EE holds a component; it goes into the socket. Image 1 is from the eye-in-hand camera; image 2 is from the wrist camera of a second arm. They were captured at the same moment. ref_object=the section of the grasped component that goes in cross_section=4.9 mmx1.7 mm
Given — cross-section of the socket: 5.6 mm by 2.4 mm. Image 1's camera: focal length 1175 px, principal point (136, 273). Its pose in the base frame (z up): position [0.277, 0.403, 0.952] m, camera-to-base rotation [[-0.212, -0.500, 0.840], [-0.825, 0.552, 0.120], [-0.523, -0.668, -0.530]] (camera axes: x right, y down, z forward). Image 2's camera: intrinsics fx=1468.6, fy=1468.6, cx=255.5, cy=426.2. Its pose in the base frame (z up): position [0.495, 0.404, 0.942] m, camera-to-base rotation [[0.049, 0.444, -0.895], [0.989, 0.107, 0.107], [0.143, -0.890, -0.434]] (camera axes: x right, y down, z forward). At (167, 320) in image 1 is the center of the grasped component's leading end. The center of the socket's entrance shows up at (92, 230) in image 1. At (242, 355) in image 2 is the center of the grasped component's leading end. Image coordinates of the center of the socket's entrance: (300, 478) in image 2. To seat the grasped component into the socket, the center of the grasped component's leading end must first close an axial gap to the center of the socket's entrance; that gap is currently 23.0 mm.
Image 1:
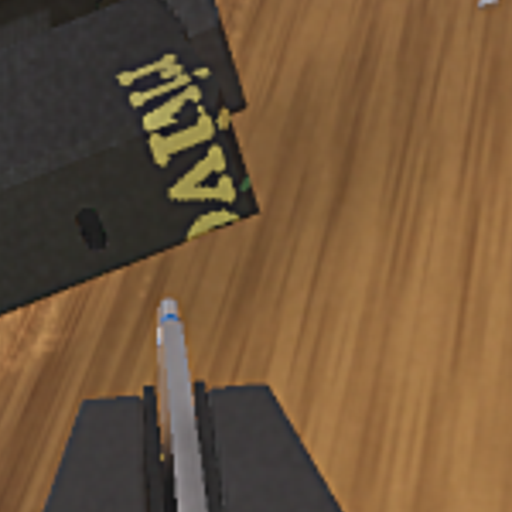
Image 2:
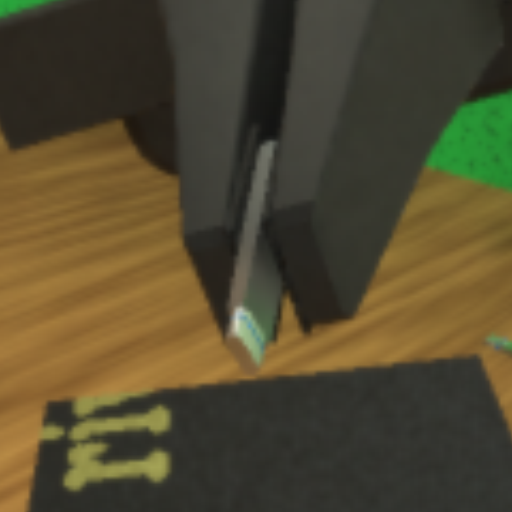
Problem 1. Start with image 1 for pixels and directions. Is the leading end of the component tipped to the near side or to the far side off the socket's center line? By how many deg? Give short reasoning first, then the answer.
If it were straight, the component would be seen about 34° from end-on
It's seen about 30° from end-on
Its rear end leans 34 - 30 = 4° to the near side, so its leading end points to the far side
=> 4° to the far side
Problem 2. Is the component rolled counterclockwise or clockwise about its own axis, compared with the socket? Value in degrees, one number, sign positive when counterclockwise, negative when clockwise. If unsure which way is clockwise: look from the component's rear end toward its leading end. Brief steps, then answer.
Across its leading end, its midline runs from (158, 320) to (176, 321)
Matched to the socket, that would run from (158, 323) to (176, 318)
So it's rolled about 23° clockwise
=> -23
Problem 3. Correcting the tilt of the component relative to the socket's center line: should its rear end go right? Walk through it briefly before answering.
Leading end at (167, 320)
20 mm back along its center line: (179, 444)
If it were straight, that would be at (222, 449)
The difference has a component of 38.2 px left
At about 12.51 px/mm, that's 38.2 / 12.51 = 3.1 mm
Its rear end leans asin(3.1 / 20) = 9° that way, so its leading end points right
=> Yes
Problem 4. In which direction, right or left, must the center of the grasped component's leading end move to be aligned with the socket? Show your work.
Leading end at (167, 320), socket at (92, 230)
Gap along the axis ≈ 23.0 mm
Pushed straight in, it lands at (122, 214)
Its miss has a component of 33.6 px right
Scale that way ≈ 8.96 px/mm
Offset = 33.6 / 8.96 = 3.8 mm
=> Left
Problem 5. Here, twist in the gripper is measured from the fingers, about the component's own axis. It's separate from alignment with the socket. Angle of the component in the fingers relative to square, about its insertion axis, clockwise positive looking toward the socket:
+9°
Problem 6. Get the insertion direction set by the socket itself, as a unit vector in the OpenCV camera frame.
[-0.20, -0.48, 0.86]
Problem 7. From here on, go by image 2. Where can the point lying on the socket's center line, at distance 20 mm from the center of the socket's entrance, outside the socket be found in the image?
(285, 370)
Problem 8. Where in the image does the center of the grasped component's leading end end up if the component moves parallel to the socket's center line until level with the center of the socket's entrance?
(253, 478)
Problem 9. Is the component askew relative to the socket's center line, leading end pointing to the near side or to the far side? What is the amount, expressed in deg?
5° to the far side
